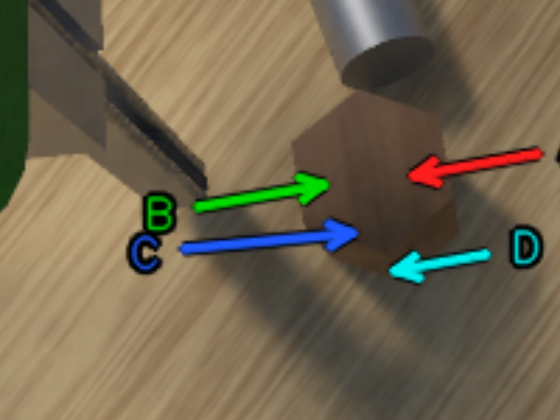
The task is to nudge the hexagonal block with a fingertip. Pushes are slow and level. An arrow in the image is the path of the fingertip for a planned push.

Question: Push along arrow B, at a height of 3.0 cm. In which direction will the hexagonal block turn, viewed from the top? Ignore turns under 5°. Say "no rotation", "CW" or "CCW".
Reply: no rotation
